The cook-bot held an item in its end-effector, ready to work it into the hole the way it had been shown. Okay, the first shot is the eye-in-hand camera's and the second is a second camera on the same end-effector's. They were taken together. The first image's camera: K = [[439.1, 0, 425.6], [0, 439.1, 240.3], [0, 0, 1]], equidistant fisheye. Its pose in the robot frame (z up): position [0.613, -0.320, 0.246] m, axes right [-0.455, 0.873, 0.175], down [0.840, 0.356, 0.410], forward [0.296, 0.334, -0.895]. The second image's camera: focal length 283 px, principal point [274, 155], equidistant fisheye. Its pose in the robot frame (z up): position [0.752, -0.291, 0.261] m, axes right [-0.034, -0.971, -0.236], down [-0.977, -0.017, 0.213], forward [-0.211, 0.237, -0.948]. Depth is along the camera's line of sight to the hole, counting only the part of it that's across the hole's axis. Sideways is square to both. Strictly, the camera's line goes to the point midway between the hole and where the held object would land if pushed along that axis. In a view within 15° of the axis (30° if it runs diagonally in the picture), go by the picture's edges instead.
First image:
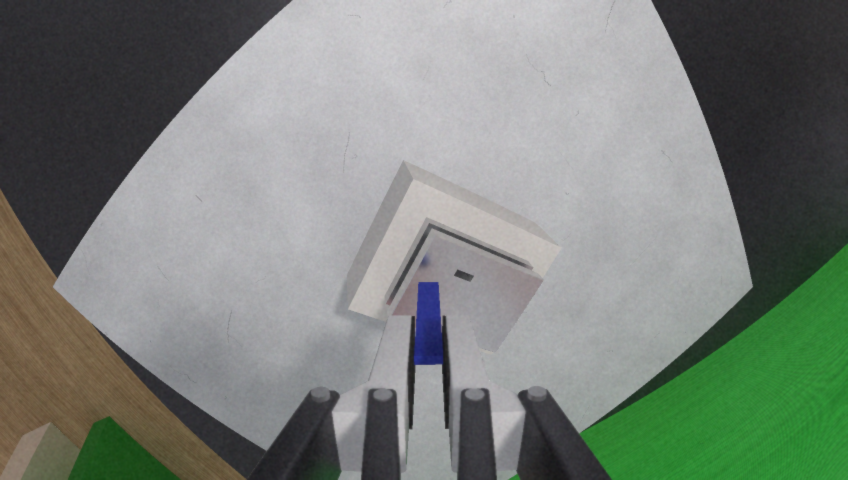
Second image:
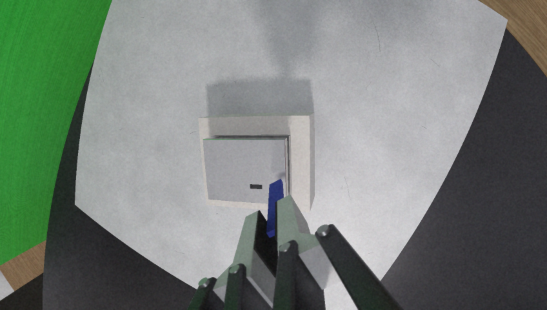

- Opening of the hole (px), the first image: [463, 275]
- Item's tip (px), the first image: [428, 285]
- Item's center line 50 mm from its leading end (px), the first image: [428, 336]
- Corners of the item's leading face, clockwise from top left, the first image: [418, 282], [438, 282], [438, 288], [418, 288]
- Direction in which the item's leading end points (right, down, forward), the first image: [0.00, -0.27, 0.96]
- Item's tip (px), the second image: [276, 183]
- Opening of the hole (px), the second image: [256, 186]
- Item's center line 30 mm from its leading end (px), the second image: [276, 200]
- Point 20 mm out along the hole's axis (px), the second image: [247, 195]
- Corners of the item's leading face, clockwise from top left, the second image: [269, 184], [280, 178], [282, 182], [271, 188]
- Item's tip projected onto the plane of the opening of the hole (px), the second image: [279, 179]
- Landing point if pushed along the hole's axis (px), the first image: [424, 274]
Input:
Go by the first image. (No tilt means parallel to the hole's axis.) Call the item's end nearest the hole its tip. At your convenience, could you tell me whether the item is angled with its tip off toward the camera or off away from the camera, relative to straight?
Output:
Away
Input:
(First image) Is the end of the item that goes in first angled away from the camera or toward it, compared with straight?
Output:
away
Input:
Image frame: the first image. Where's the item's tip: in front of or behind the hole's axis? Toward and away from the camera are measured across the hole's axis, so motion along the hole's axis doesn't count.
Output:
In front
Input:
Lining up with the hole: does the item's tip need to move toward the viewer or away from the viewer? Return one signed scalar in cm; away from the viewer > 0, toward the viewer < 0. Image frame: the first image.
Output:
0.97
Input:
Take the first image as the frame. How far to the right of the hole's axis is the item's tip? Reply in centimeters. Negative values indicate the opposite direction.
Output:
-1.74
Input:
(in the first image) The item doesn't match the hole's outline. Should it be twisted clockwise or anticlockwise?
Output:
clockwise
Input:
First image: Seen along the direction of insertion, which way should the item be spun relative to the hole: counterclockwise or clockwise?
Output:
It should be spun clockwise.
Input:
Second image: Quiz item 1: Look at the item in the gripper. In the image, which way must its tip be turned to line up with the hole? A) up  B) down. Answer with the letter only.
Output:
B
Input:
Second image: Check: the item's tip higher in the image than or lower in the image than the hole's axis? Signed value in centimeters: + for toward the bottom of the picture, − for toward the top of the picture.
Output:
-0.75
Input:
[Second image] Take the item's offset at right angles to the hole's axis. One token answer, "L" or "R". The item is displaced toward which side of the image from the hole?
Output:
R
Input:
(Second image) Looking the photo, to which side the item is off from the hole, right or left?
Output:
Right
